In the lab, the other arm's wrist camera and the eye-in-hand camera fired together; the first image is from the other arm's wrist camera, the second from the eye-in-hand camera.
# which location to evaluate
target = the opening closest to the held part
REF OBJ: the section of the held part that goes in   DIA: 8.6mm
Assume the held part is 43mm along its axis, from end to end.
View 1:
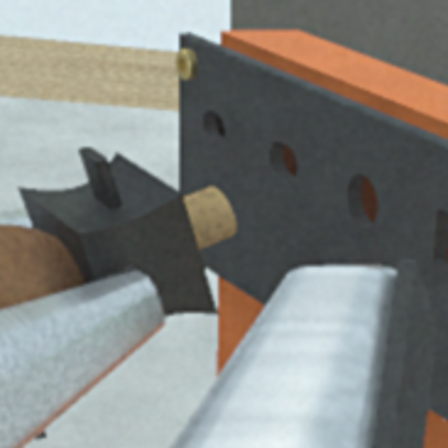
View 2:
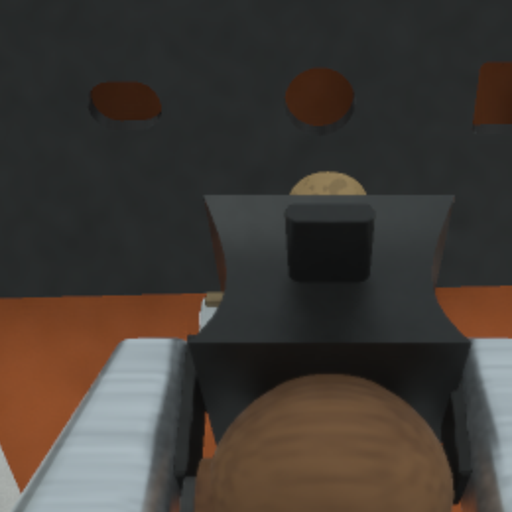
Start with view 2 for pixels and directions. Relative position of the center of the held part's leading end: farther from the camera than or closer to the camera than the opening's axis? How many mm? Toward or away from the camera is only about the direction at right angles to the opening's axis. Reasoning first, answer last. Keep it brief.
View 2: tip at (328, 198), opening at (319, 102)
View 1: tip at (223, 210), opening at (362, 200)
Let g be the gap along the axis, d the offset away from view 2's camera, and s the offset to the right in view 2
s ≈ 0.1 mm
In view 2 it looks 10.1 mm out along the axis: 0.42 g + 0.91 d = 10.1
In view 1 it looks 22.5 mm out along the axis: 0.84 g + 0.16 d - 0.52 s = 22.5
Solving: g = 27.1 mm, d = -1.4 mm
Answer: Closer, 1.4 mm
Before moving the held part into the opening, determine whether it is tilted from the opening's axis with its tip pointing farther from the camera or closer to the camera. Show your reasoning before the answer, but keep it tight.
If it were straight, the held part would be seen about 31° from end-on
It's seen about 47° from end-on
Its rear end leans 47 - 31 = 16° farther from the camera, so its tip points closer to the camera
Answer: Closer
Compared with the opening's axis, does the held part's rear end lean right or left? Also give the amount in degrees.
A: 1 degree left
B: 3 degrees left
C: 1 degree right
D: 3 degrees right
B
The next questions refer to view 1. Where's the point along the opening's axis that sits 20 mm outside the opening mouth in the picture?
(262, 213)
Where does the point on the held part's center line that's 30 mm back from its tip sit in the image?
(42, 283)
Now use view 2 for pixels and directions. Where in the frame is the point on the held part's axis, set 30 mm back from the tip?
(329, 447)
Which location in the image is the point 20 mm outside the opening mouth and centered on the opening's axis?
(325, 176)
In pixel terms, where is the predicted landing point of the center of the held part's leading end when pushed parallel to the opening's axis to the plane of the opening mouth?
(320, 92)
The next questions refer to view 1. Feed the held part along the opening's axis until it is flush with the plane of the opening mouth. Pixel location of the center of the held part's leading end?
(362, 193)
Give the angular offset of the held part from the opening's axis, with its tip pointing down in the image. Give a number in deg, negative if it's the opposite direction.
-14
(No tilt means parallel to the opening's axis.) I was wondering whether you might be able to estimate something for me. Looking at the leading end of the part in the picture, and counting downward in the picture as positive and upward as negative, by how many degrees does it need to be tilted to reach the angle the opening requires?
+14°
